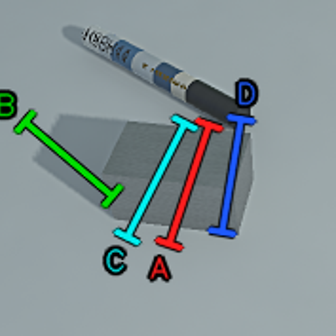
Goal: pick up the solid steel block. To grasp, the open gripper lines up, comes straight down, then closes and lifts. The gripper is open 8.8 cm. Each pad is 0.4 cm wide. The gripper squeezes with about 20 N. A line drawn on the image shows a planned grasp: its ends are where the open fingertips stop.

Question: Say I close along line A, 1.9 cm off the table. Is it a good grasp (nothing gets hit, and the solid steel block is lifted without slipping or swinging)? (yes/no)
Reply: yes
